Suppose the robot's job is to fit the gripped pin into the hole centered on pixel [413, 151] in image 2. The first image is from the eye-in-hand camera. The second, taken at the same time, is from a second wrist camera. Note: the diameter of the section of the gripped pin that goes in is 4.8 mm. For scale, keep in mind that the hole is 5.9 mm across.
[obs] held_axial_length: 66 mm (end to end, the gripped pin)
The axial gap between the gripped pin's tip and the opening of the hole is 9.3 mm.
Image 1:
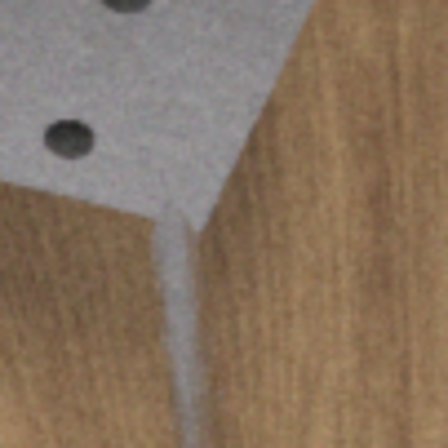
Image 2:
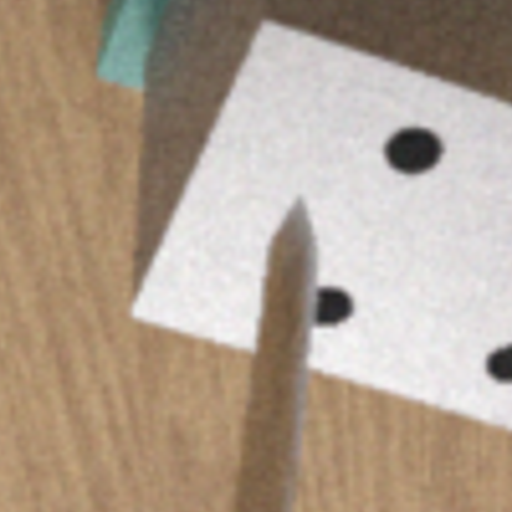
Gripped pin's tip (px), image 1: (168, 198)
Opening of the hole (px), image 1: (69, 139)
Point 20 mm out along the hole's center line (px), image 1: (55, 261)
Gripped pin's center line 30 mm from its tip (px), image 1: (193, 383)
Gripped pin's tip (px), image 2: (299, 197)
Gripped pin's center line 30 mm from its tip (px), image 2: (270, 452)
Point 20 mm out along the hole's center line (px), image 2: (432, 283)
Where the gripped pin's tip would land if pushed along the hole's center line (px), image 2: (295, 139)
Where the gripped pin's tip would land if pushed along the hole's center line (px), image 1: (170, 144)
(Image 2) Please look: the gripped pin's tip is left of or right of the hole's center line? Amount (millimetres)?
Left, 10.9 mm
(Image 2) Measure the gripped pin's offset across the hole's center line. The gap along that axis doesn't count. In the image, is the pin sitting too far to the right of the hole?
No
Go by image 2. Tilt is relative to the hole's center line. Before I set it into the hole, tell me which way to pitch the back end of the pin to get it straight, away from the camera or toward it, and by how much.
Toward the camera by 5°
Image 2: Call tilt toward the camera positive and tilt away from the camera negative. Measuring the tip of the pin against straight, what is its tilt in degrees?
+5°
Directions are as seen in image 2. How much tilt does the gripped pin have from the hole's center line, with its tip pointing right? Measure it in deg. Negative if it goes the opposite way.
7
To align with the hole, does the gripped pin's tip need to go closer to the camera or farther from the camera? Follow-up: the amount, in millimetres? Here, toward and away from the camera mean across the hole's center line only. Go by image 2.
Farther, 2.5 mm
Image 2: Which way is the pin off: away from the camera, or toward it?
toward
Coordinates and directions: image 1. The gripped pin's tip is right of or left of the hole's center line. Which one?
Right
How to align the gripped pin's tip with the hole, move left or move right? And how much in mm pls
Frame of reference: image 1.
Left, 11.1 mm
